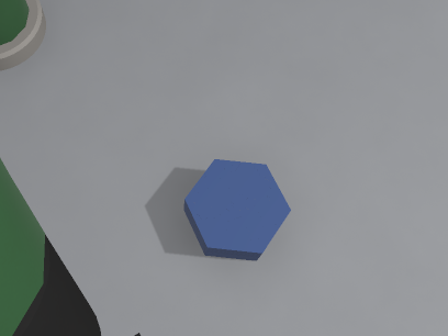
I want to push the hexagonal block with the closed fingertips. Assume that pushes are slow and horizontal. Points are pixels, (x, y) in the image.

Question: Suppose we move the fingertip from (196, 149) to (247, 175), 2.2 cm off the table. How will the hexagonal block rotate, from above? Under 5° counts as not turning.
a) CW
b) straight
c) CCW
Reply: a
